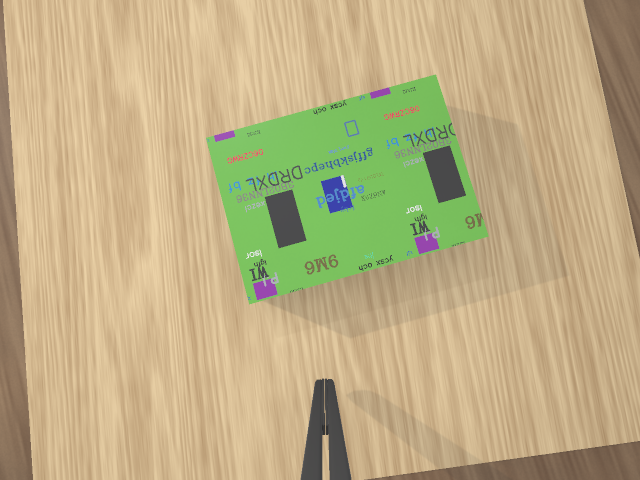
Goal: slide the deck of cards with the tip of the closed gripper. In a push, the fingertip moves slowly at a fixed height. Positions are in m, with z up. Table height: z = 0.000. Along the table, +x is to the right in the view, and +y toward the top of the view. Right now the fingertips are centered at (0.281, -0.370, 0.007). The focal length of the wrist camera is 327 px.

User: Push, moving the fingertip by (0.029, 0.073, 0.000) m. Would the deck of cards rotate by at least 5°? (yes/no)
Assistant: yes
